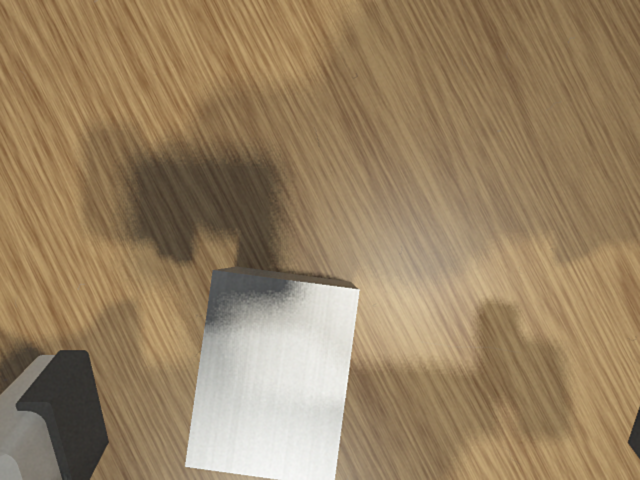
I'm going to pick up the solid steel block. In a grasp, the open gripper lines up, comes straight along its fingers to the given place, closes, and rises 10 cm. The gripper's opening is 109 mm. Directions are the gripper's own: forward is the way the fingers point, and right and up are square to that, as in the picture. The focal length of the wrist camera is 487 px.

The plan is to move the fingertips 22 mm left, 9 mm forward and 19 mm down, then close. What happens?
The fingers miss it, and close on air.

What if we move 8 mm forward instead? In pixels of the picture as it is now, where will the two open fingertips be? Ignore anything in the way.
[116, 371] and [616, 371]
